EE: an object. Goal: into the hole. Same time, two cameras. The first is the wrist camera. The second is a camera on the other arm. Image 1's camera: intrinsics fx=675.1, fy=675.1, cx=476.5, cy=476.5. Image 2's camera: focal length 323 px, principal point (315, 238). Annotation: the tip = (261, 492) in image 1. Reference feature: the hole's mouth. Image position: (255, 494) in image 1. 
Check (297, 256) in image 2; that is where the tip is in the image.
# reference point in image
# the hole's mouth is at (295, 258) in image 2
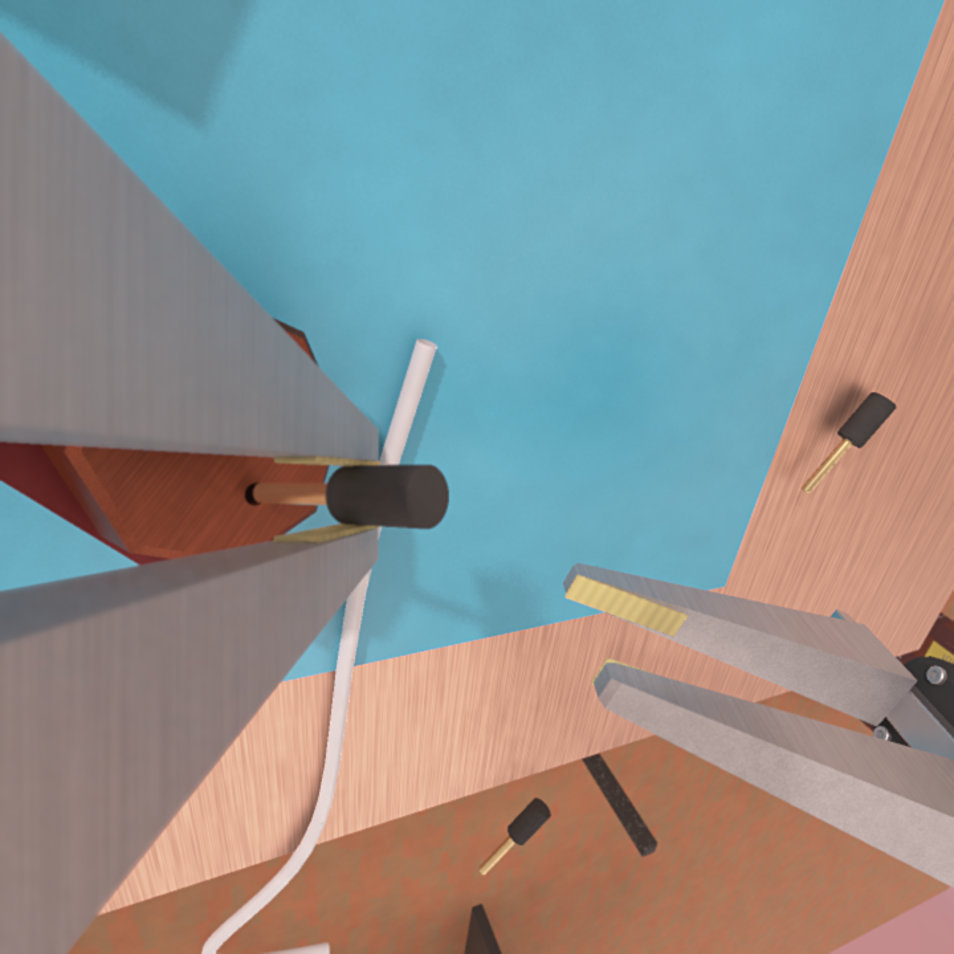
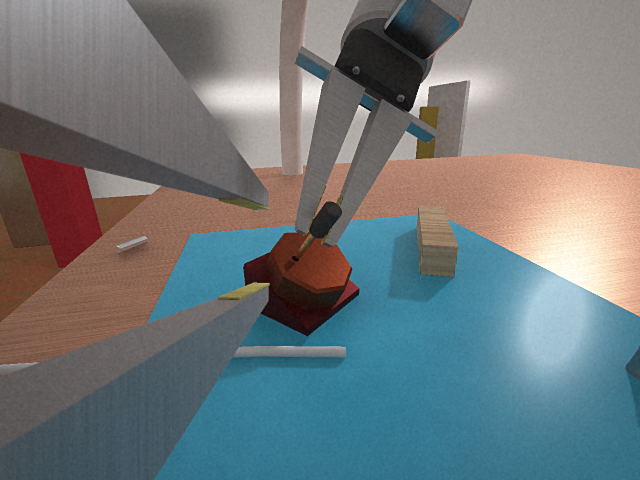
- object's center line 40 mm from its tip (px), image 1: (400, 496)
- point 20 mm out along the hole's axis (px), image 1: (305, 509)
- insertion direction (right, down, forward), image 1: [-0.71, -0.12, 0.70]
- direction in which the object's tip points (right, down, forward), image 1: [-0.80, 0.00, 0.60]
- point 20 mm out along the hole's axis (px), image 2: (306, 235)
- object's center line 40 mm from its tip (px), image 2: (327, 216)
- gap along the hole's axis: 2.5 mm
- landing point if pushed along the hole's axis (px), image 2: (296, 258)
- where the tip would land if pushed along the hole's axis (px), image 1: (255, 491)

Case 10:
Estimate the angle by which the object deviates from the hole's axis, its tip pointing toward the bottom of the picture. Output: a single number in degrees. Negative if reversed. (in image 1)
9

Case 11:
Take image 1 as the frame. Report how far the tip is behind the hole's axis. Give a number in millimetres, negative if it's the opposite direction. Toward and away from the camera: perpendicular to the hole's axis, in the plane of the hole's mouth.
-0.3

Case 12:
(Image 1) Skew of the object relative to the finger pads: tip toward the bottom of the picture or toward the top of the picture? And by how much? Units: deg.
0°

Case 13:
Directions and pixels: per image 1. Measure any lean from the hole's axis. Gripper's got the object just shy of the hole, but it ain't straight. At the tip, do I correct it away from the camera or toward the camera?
Away

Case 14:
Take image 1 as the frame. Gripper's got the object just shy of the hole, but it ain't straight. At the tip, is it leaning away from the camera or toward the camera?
Toward
